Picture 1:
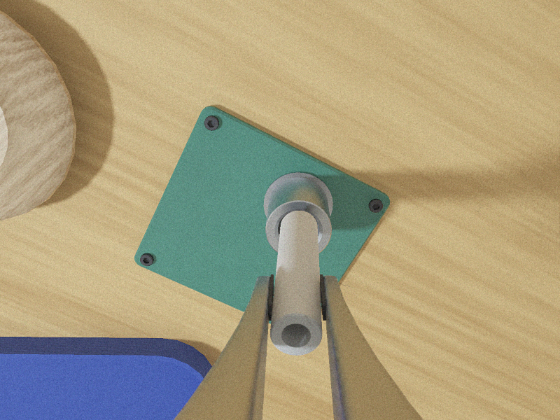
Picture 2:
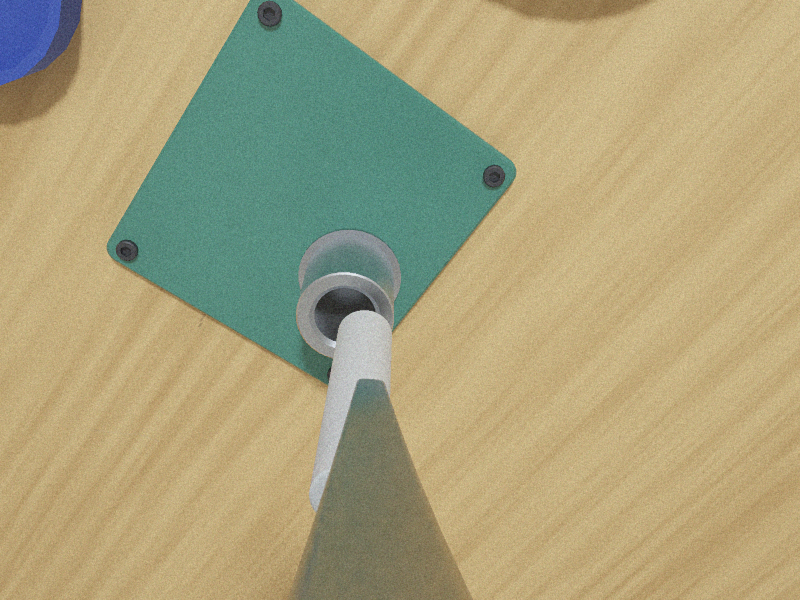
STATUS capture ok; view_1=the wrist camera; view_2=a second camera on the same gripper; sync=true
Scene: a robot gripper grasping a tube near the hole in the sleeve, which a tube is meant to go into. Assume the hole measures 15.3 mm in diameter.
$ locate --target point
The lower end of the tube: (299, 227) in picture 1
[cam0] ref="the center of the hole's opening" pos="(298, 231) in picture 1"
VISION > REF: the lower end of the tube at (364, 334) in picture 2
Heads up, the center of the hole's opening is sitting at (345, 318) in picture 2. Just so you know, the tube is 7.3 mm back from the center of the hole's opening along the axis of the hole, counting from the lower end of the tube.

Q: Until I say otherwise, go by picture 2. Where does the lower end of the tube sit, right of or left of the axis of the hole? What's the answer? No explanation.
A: Right
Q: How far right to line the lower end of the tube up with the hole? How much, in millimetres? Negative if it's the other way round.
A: -5
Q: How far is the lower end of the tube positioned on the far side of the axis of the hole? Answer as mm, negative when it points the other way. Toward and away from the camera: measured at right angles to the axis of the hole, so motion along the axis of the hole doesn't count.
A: 0
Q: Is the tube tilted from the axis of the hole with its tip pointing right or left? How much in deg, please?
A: Right, 1°
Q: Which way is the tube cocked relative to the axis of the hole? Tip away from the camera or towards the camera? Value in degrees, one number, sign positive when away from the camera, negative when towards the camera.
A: 1
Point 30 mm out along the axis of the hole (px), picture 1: (299, 273)
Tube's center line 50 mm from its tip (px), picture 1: (296, 314)
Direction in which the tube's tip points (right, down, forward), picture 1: [0.05, -0.41, 0.91]
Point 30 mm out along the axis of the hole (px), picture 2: (337, 383)
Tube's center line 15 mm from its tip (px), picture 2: (361, 366)
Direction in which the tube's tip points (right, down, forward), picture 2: [0.00, -0.41, 0.91]
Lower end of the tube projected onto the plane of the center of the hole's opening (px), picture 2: (365, 320)
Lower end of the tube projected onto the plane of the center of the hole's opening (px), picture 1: (298, 218)
